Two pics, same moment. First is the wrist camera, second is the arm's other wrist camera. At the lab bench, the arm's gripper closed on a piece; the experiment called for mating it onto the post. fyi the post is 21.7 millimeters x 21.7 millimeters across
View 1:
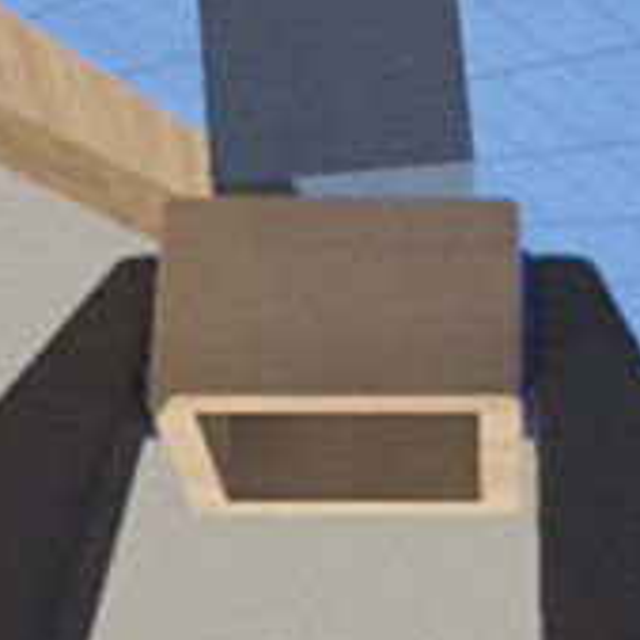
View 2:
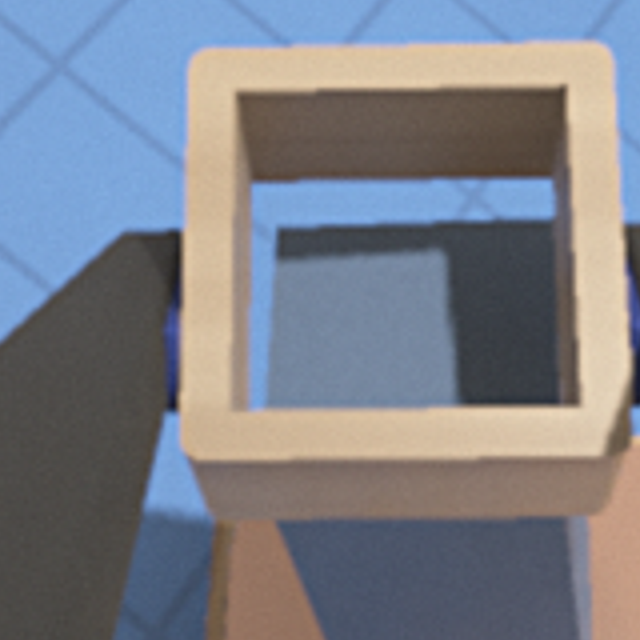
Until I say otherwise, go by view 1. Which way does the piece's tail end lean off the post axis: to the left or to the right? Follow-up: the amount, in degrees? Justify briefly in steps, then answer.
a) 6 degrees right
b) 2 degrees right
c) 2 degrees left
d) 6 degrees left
Leading end at (352, 269)
10 mm back along its center line: (348, 379)
If it were straight, that would be at (362, 384)
The difference has a component of 13.3 px to the left
At about 11.97 px/mm, that's 13.3 / 11.97 = 1.1 mm
Its tail end leans asin(1.1 / 10) = 6° that way, so its leading end points to the right
Final answer: d

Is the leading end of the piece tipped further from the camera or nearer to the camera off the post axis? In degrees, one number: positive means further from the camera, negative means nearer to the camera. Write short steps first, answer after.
If it were straight, the piece would be seen about 75° from end-on
It's seen about 66° from end-on
Its tail end leans 75 - 66 = 9° nearer to the camera, so its leading end points further from the camera
Final answer: 9

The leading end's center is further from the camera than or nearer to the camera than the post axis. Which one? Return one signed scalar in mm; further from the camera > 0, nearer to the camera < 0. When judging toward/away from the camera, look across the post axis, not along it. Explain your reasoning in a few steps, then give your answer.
View 1: leading end at (352, 269), post at (347, 211)
View 2: leading end at (404, 324), post at (412, 347)
Let g be the gap along the axis, d the offset away from view 1's camera, and s the offset to the right in view 1
s ≈ 0.0 mm
In view 1 it looks 4.9 mm out along the axis: 0.96 g + 0.29 d = 4.9
In view 2 it looks 1.8 mm out along the axis: 0.46 g + 0.86 d + 0.21 s = 1.8
Solving: g = 5.3 mm, d = -0.8 mm
Final answer: -0.8
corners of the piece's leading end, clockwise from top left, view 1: (161, 194), (520, 194), (517, 334), (207, 334)
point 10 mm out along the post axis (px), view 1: (357, 324)
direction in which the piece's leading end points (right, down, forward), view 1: [0.00, -0.90, 0.43]
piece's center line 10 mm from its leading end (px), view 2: (403, 279)
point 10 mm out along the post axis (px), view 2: (396, 283)
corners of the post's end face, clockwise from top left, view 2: (276, 226), (556, 216), (560, 480), (259, 485)
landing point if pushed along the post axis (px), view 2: (412, 357)
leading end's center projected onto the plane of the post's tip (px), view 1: (347, 209)
